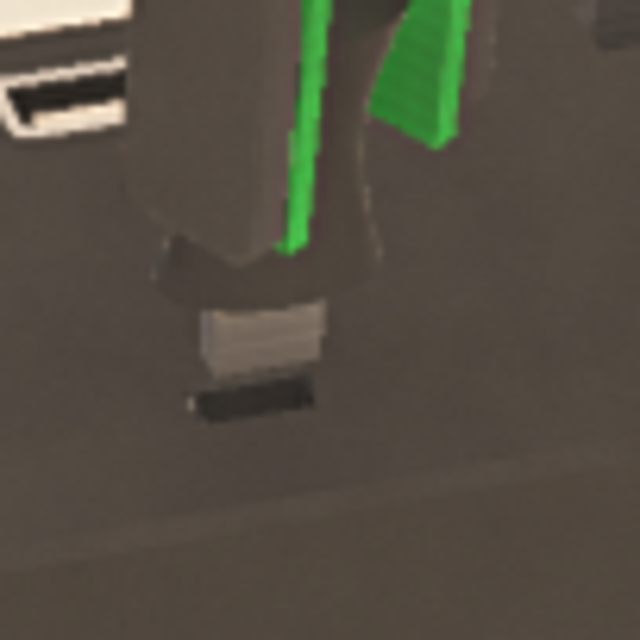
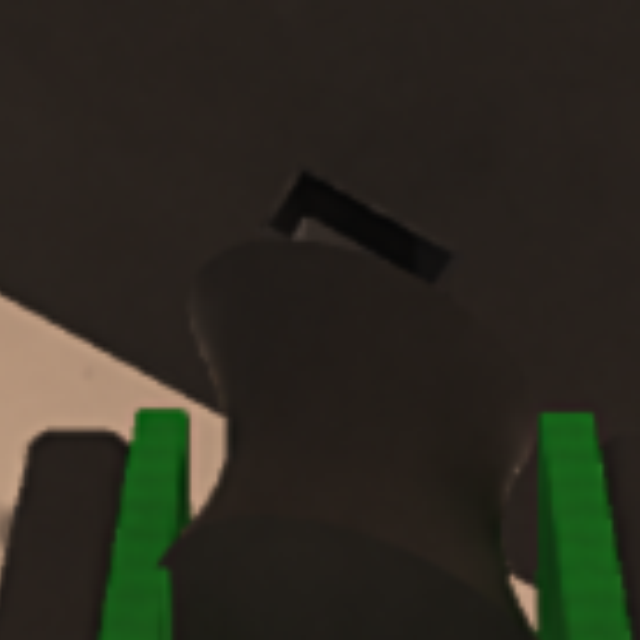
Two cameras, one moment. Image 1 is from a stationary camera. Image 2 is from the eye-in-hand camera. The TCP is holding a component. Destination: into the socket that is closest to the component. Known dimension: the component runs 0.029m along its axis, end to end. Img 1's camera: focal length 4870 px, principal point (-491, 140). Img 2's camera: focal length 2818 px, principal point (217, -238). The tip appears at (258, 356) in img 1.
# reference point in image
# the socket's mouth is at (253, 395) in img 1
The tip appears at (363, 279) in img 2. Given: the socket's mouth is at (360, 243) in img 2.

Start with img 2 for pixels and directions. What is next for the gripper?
It's lined up and straight, so guide it straight in.

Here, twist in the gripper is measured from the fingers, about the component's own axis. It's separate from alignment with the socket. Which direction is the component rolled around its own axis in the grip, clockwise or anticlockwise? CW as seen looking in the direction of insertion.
Clockwise
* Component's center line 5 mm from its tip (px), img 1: (264, 298)
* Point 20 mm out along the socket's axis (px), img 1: (275, 161)
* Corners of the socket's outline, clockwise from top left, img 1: (190, 390), (301, 371), (317, 401), (206, 420)
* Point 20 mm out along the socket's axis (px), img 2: (361, 474)
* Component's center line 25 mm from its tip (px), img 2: (364, 602)
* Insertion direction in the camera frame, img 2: [0.05, -0.26, 0.97]
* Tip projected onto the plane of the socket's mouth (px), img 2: (362, 245)
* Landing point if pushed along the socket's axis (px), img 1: (255, 395)
